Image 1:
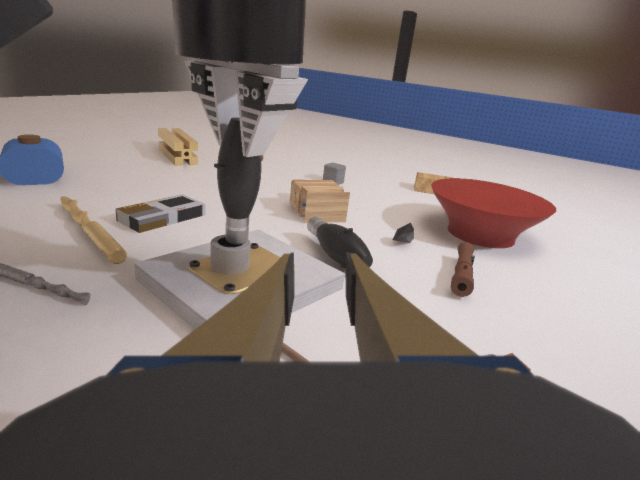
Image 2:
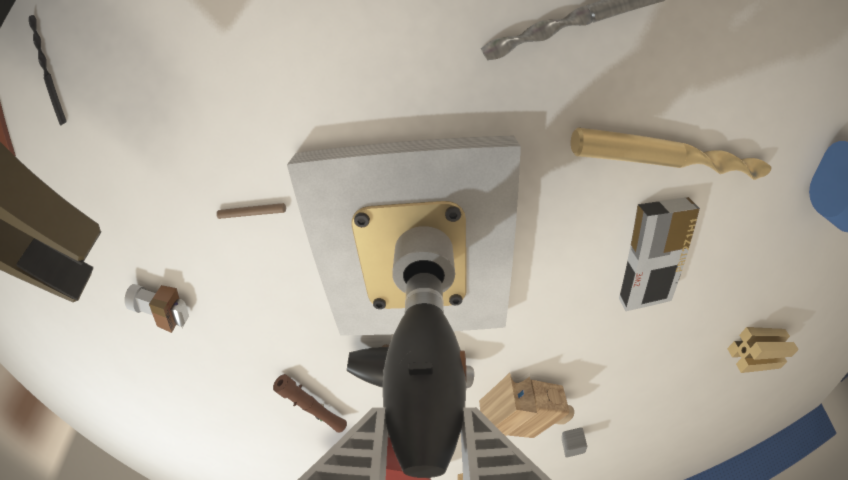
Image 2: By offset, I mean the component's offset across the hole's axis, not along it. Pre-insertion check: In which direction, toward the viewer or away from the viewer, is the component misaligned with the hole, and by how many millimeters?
Away from the viewer, 5 mm
